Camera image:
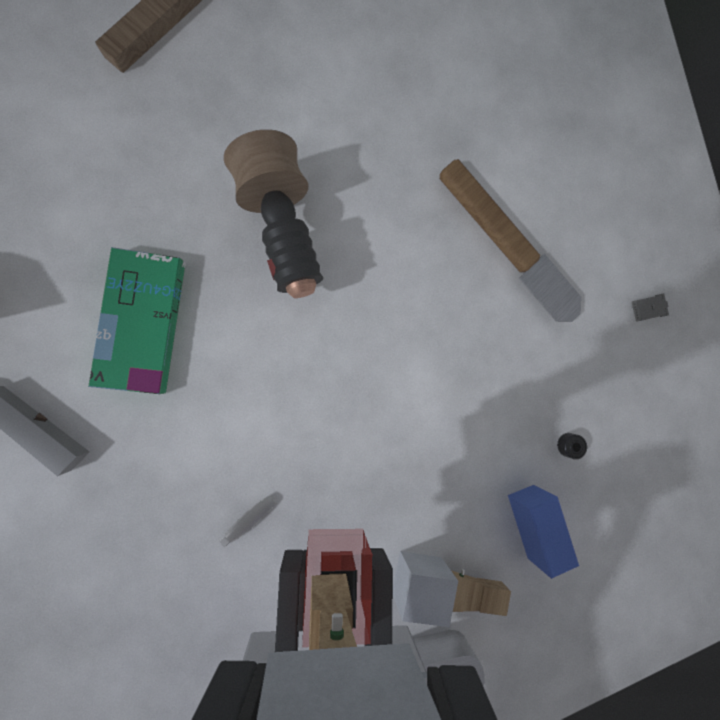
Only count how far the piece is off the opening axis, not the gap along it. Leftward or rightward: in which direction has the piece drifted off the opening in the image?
Leftward
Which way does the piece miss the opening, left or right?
left
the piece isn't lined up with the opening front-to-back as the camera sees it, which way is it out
forward, toward the camera
